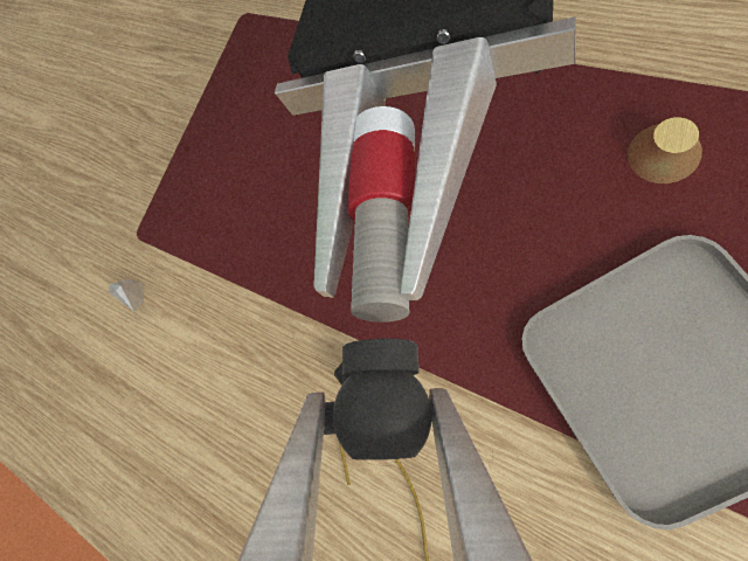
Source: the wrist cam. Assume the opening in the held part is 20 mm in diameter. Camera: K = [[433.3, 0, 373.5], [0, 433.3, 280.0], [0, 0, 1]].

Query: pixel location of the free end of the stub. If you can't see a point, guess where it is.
(380, 312)
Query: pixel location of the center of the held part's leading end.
(379, 345)
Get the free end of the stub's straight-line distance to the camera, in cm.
13.8 cm
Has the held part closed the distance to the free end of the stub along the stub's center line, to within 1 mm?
no
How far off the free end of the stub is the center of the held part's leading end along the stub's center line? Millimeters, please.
11.3 mm
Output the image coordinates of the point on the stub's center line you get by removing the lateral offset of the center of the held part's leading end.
(379, 347)
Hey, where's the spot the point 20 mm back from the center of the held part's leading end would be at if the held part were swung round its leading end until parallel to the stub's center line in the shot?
(378, 414)
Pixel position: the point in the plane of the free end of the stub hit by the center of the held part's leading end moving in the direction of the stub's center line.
(380, 310)
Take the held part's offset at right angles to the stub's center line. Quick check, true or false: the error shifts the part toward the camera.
True
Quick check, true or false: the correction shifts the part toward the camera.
False
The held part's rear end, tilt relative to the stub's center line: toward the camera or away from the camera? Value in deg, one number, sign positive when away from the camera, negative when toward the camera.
5
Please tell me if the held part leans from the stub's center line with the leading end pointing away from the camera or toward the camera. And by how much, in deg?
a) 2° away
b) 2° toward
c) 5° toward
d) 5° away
c
